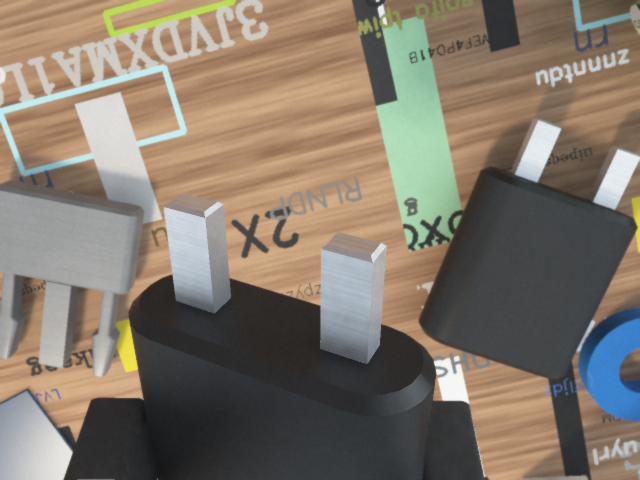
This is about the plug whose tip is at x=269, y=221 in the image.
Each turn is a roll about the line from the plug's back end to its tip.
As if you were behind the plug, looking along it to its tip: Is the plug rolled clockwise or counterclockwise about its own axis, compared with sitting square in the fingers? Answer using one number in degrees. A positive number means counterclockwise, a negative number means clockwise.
+26
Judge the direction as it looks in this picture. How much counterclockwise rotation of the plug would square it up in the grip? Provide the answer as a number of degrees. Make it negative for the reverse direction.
+26
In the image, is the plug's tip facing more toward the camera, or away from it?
Toward
